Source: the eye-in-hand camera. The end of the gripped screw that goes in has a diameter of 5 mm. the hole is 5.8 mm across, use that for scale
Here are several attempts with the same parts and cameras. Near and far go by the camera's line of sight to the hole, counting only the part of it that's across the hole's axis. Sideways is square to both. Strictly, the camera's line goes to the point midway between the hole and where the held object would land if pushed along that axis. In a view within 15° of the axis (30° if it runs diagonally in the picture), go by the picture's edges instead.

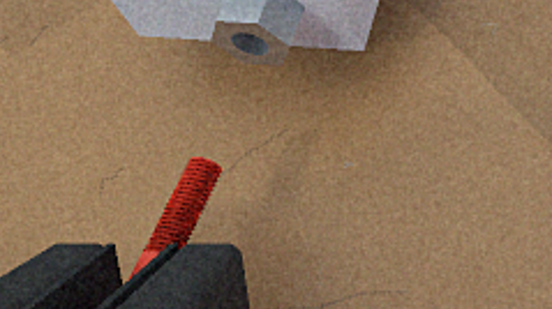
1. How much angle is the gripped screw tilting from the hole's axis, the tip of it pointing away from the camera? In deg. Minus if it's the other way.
-3

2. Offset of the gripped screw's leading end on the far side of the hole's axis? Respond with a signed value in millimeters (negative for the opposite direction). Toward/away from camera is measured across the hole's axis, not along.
6.7

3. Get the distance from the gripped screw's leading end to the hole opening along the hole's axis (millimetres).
18.5 mm

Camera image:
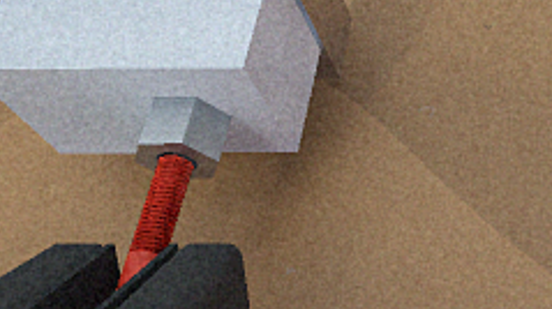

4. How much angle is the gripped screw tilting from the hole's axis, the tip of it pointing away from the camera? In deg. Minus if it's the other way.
0

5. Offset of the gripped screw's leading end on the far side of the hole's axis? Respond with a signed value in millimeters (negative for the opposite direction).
-0.1

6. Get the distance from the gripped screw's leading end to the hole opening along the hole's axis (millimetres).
0.2 mm

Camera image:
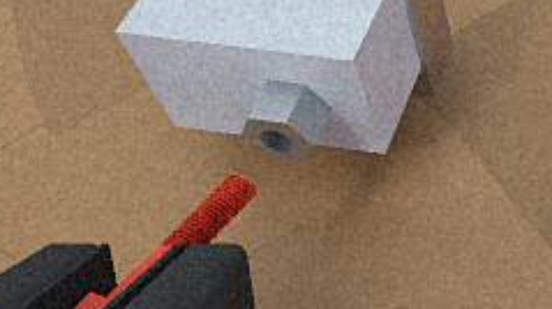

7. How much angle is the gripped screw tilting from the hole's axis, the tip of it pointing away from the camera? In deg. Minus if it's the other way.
2

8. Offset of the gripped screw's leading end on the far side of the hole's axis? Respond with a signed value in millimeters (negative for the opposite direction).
-0.3

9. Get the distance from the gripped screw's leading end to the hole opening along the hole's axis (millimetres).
9.5 mm

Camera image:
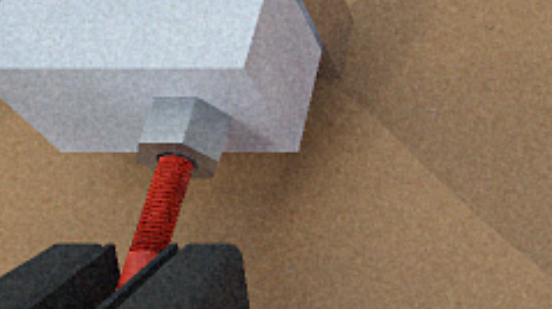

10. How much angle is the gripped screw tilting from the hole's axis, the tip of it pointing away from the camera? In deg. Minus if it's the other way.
0

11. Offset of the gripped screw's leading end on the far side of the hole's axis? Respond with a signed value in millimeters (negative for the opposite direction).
0.0

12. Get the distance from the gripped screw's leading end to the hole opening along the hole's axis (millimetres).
0.1 mm

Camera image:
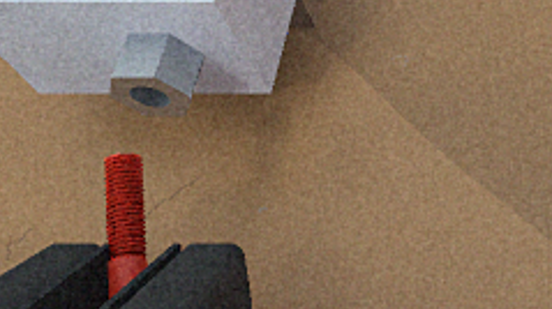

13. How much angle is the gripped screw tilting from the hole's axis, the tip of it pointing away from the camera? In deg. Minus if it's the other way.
-4

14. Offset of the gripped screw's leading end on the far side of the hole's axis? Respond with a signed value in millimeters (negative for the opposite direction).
-1.5

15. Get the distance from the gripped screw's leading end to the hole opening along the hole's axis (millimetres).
11.9 mm
